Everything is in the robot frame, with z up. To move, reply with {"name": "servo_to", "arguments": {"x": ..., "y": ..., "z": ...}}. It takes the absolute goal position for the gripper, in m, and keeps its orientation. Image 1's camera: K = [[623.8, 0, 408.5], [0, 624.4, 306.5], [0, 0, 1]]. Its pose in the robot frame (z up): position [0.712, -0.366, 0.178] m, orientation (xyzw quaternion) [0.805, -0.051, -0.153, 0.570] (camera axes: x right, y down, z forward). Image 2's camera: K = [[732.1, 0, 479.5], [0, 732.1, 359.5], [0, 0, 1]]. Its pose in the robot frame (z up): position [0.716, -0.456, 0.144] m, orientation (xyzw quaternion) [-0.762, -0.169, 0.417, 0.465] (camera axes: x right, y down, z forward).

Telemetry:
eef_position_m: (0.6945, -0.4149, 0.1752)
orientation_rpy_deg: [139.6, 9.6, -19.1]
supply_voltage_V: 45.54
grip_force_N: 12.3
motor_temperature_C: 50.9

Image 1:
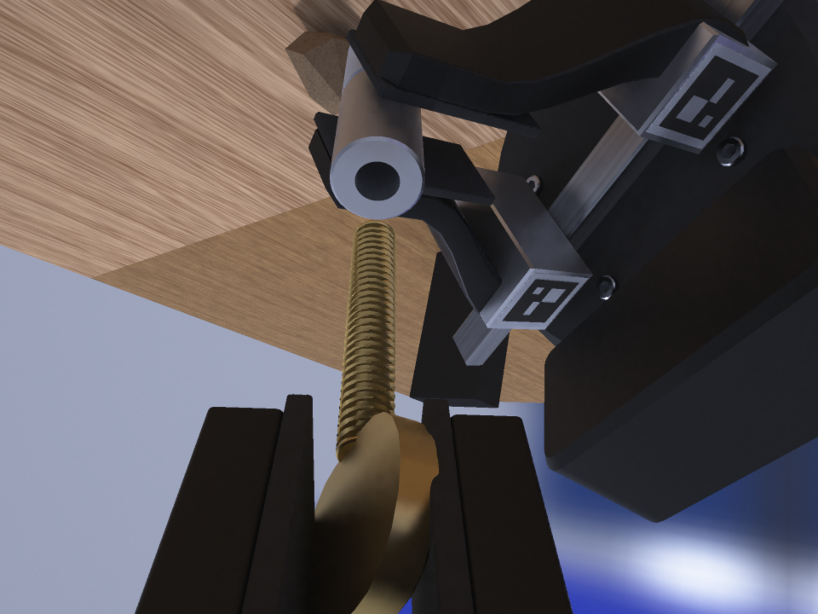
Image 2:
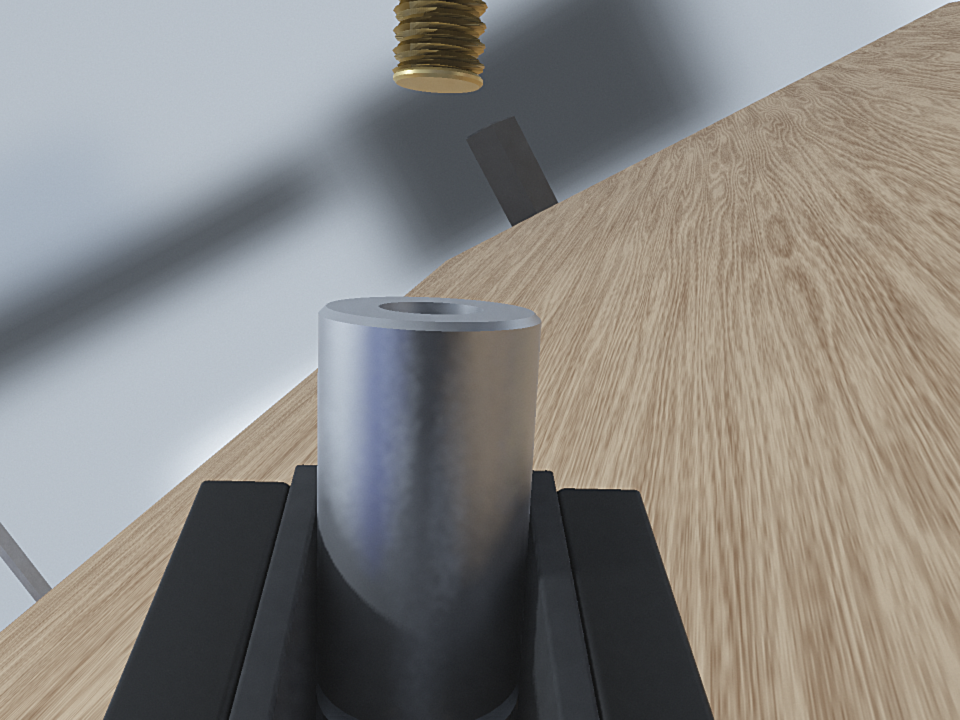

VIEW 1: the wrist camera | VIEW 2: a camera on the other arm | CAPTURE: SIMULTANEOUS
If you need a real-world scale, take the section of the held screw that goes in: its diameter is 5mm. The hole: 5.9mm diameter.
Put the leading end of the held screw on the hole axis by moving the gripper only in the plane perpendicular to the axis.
{"name": "servo_to", "arguments": {"x": 0.6946, "y": -0.4149, "z": 0.1752}}
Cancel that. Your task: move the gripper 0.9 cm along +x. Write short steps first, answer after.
Now at (0.6945, -0.4149, 0.1752)
Move by (0.0090, 0.0000, 0.0000)
x: 0.6945 + 0.0090 = 0.7035
y: -0.4149 + 0.0000 = -0.4149
z: 0.1752 + 0.0000 = 0.1752
Final answer: {"name": "servo_to", "arguments": {"x": 0.7035, "y": -0.4149, "z": 0.1752}}
